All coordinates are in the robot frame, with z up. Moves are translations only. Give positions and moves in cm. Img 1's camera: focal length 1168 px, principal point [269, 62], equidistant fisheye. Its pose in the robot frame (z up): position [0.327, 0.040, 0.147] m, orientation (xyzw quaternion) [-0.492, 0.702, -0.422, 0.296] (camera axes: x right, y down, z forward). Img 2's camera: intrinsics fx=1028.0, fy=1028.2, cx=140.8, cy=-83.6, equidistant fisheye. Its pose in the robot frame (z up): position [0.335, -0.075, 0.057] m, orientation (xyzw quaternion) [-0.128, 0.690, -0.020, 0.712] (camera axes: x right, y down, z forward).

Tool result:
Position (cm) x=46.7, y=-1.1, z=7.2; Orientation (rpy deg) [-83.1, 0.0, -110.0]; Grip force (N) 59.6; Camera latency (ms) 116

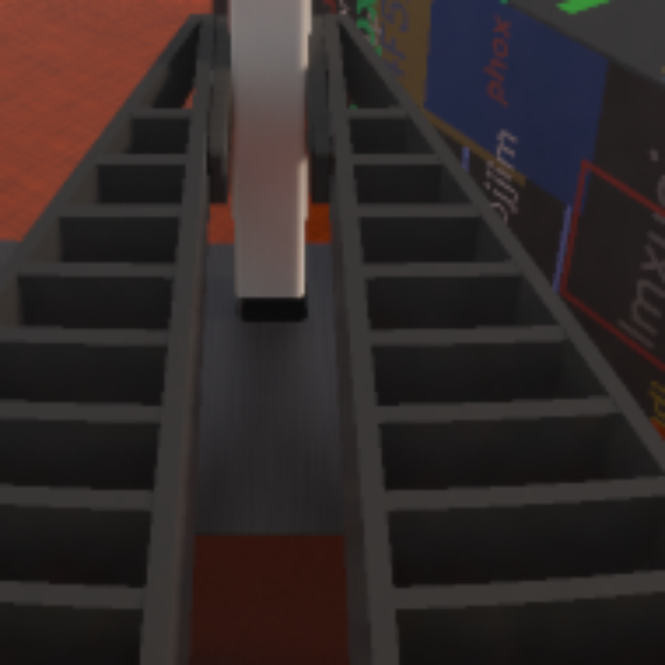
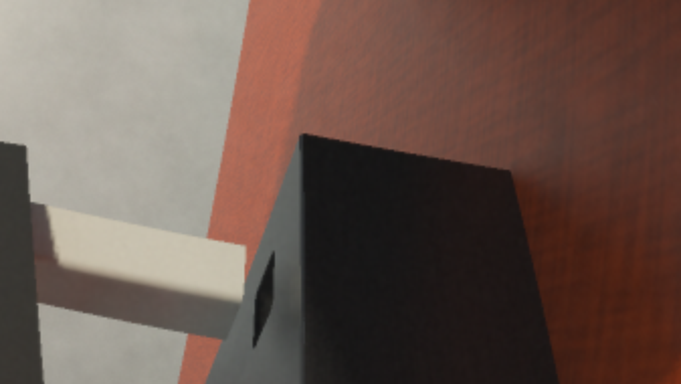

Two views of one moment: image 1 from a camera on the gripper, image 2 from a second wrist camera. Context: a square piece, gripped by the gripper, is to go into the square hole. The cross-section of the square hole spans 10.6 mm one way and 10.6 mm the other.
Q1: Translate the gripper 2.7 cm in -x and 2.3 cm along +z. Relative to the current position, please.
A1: x=-2.7, y=0.0, z=2.3
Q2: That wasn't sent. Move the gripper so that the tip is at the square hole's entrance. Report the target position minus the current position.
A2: x=-0.1, y=0.0, z=-0.4
